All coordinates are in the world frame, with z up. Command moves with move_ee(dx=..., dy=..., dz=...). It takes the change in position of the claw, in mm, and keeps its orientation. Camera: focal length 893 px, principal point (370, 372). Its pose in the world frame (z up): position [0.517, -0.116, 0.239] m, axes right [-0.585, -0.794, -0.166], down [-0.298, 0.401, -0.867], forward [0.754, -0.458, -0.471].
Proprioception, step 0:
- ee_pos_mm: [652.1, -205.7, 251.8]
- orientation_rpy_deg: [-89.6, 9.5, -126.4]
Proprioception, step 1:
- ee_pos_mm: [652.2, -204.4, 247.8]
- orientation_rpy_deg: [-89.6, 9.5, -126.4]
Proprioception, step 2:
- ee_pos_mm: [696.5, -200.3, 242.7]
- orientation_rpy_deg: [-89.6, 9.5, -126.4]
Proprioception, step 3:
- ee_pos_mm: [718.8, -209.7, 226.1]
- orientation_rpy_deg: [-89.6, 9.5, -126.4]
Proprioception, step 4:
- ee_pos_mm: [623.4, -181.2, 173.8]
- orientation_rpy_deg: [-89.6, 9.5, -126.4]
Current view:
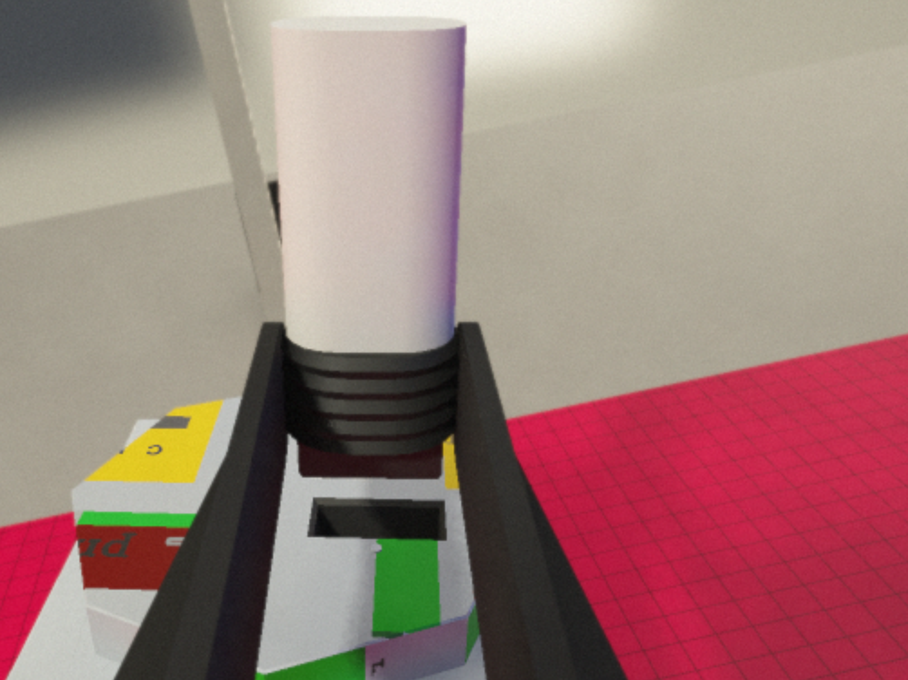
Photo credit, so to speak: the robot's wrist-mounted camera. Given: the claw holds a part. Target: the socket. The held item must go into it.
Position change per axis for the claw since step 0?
[-28.7, 24.5, -78.0]

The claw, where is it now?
[623.4, -181.2, 173.8]

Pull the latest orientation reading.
[-89.6, 9.5, -126.4]
